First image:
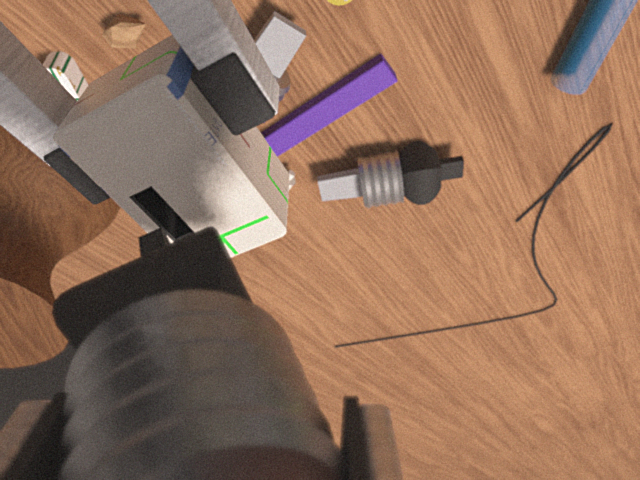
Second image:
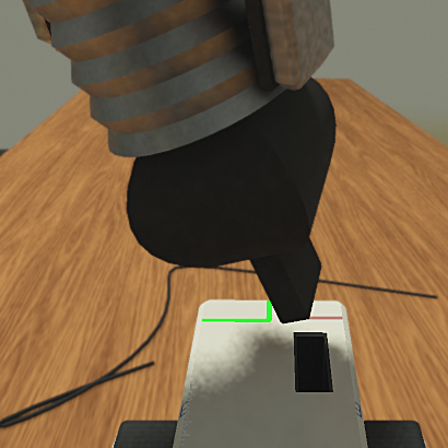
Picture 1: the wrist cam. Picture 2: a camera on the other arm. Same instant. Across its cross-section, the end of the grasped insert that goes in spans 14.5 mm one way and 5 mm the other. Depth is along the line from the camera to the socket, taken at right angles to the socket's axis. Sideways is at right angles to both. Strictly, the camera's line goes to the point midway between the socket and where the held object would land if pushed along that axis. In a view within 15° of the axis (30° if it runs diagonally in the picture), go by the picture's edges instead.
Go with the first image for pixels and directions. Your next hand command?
Tilt the grasped insert's tail end 13 degrees left and 19 degrees to the far side, pivoting on its tip. Twist it 13 degrees counterclockwise, as seen from its tail end. Shift the grasped insert 3.1 mm left. Then push it straight in.
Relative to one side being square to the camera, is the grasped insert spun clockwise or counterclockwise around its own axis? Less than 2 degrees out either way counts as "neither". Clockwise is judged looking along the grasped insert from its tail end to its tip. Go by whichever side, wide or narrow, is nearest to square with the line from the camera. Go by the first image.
Counterclockwise
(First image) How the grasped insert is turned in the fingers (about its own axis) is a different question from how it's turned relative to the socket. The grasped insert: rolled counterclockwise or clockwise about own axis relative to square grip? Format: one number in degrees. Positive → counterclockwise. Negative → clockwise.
19
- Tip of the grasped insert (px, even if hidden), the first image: x=165, y=257
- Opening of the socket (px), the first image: x=163, y=215
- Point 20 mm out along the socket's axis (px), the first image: x=141, y=280
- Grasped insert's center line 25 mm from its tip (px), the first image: x=179, y=329
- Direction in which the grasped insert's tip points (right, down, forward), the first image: [-0.35, -0.46, 0.82]
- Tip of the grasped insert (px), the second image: x=303, y=294
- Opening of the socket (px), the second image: x=312, y=360
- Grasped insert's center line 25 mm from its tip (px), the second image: x=247, y=175
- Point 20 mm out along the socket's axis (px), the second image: x=316, y=263
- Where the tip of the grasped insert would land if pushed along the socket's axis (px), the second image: x=301, y=351
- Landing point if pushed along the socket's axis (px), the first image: x=176, y=219
